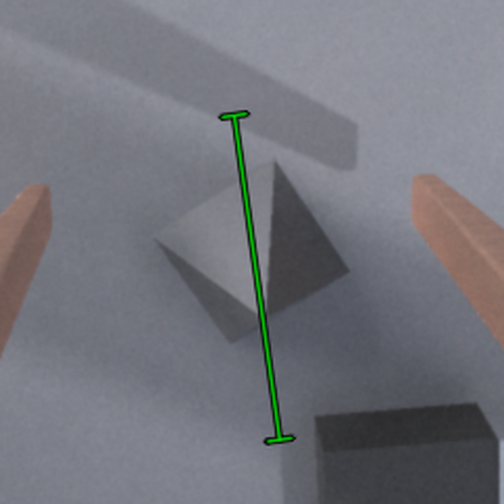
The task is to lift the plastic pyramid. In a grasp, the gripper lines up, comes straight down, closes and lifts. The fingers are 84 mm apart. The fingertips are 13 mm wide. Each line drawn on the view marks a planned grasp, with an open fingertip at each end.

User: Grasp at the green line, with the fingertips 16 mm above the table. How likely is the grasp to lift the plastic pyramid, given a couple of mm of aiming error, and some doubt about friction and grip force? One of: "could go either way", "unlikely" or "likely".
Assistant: unlikely
